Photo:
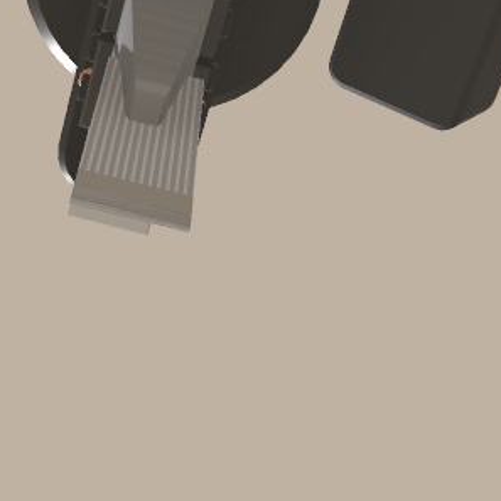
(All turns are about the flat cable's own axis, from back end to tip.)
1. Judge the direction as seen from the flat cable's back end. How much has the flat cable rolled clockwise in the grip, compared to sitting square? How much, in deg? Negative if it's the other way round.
1
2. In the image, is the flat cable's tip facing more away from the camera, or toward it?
Toward
